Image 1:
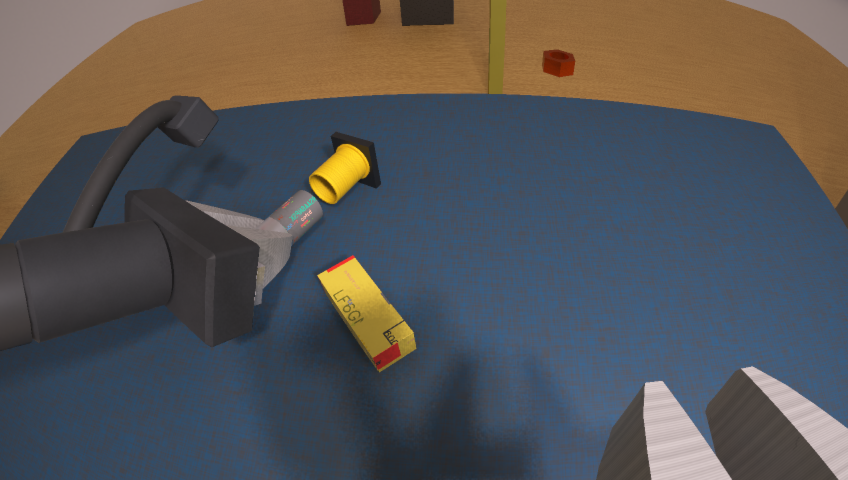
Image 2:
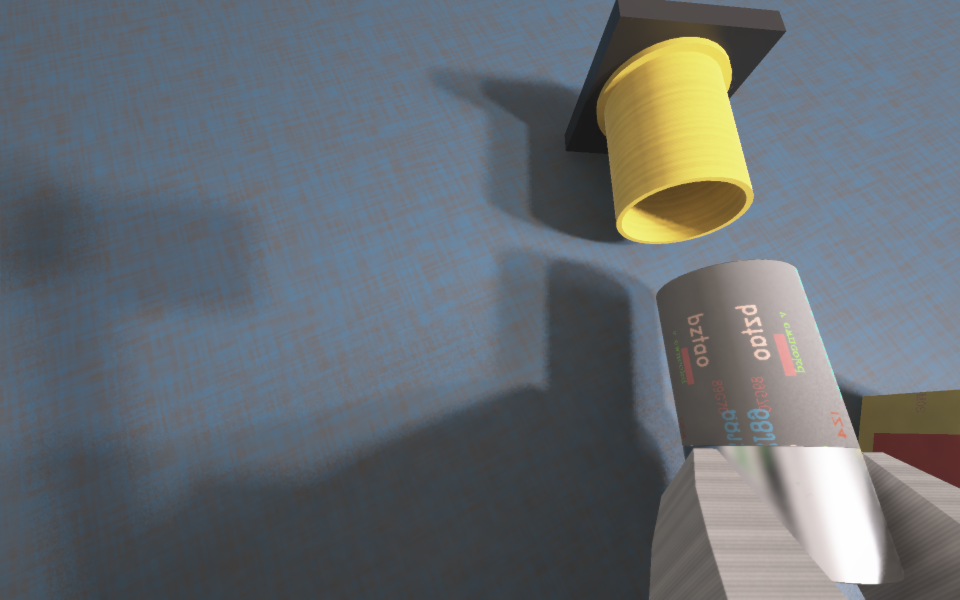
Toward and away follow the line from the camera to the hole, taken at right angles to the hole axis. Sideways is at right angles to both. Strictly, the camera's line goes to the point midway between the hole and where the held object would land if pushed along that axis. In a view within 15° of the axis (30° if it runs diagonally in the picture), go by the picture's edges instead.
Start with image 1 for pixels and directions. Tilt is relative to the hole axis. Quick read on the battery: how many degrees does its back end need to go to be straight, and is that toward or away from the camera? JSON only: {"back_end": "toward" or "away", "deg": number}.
{"back_end": "away", "deg": 2}

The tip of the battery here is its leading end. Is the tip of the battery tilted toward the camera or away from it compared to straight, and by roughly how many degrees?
Away from the camera, 2°

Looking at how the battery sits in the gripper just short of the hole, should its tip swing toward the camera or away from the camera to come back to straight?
Its tip should swing 2° toward the camera.

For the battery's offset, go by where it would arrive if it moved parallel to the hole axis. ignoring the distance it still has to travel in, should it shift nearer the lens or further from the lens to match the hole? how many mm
further from the lens, 5.0 mm

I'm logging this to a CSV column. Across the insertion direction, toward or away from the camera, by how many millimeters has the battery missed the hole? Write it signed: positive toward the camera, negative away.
5.0

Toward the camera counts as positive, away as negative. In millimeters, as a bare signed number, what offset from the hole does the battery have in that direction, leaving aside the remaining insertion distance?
5.0

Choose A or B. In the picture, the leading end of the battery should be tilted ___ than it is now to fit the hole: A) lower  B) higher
B
